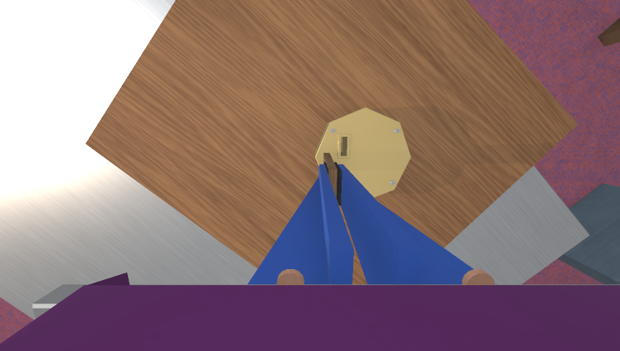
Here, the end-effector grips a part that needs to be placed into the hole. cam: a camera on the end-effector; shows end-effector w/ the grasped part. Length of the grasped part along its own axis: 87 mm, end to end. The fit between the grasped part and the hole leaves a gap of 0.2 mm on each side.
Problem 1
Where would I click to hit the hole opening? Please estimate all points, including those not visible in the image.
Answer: (343, 146)

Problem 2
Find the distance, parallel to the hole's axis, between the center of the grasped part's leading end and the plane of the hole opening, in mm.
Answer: Can't tell exactly from nearly end-on: roughly 0 to 17 mm. A look from the side would settle it.

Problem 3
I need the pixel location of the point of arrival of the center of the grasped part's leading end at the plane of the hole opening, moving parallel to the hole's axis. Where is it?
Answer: (326, 161)

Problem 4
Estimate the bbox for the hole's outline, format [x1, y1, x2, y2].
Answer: [340, 136, 347, 155]

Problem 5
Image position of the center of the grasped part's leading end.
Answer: (326, 162)

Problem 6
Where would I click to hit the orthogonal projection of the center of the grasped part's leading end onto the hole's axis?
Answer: (344, 146)

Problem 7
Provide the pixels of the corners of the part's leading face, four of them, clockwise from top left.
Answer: (323, 152), (329, 152), (329, 171), (323, 171)

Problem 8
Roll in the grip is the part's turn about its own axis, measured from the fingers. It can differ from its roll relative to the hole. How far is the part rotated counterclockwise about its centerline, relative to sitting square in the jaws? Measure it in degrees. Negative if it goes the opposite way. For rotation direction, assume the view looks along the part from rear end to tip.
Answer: 0.0

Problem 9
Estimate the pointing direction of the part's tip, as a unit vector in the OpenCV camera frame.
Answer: [0.02, -0.21, 0.98]

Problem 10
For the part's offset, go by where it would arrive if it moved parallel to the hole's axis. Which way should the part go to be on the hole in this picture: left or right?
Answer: right

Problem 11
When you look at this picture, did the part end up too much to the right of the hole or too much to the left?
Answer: left

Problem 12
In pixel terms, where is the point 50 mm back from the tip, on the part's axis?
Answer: (329, 172)

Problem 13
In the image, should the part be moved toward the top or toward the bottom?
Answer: Top

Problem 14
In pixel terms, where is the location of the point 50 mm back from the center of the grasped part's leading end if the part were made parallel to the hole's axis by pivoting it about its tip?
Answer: (330, 172)
